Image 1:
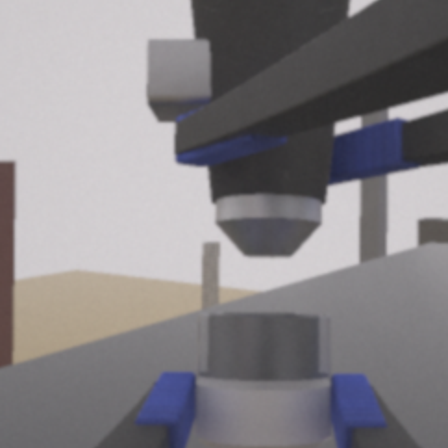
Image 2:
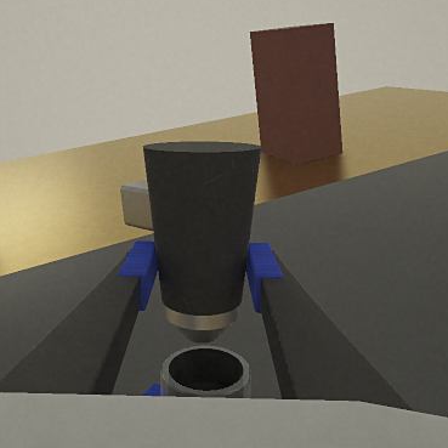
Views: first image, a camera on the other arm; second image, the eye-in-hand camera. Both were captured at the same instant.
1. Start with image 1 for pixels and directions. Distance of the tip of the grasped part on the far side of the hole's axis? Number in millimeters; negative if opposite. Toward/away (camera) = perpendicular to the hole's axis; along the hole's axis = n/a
-3.1

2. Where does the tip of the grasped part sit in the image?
[268, 256]

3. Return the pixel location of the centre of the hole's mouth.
[264, 313]

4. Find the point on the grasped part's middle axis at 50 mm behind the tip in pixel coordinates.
[270, 20]

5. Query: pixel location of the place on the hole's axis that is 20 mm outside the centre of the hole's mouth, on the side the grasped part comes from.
[264, 214]

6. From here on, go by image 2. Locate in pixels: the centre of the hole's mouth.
[205, 367]

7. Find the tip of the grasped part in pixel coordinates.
[201, 334]

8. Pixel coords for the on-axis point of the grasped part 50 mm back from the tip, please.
[201, 163]

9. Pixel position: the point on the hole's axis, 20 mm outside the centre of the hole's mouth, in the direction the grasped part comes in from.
[206, 300]

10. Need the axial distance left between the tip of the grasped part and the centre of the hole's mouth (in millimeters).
11.3 mm

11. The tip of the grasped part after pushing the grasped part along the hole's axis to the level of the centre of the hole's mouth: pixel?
[201, 373]

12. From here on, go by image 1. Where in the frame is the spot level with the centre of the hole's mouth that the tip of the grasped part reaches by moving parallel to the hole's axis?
[267, 313]
